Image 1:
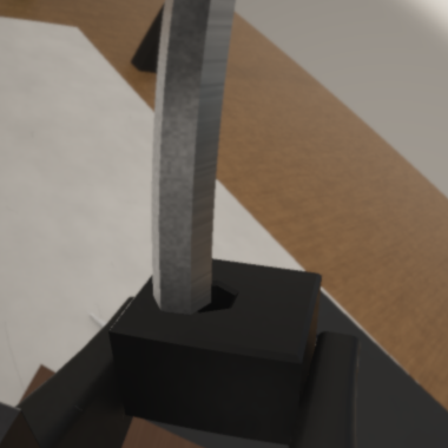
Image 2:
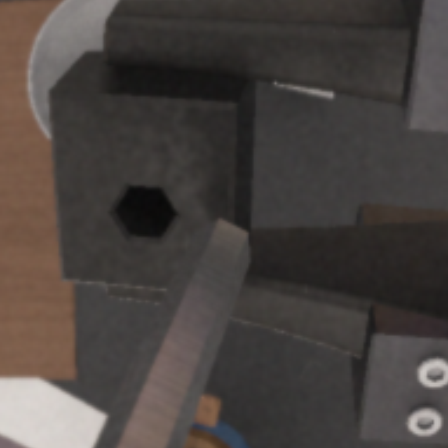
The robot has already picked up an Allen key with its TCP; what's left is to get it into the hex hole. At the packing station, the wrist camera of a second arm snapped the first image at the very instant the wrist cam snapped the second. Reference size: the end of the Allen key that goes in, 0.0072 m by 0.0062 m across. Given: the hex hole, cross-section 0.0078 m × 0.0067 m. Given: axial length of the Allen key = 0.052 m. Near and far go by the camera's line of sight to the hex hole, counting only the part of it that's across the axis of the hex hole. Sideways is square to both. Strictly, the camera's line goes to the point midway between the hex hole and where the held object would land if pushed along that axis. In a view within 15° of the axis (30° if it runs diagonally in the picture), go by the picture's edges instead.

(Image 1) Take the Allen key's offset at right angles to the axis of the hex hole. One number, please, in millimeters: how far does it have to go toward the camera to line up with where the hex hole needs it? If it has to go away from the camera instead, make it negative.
-10 mm
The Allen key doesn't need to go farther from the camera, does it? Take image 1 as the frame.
Yes, it does.
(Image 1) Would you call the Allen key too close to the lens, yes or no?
Yes
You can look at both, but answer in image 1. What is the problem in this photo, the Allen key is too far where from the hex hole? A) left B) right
A
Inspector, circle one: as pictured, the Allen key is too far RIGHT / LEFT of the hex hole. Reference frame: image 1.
Left
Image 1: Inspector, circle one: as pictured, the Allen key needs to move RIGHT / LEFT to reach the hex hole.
Right
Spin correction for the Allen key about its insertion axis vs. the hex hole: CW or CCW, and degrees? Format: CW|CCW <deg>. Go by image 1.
CCW 23.2
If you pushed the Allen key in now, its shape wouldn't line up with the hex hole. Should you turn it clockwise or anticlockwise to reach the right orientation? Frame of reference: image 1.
Turn it anticlockwise.
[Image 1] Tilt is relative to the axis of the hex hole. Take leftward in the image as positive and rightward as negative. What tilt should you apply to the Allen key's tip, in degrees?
-2.3°
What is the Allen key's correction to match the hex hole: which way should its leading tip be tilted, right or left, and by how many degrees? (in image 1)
Right, 2.3 degrees
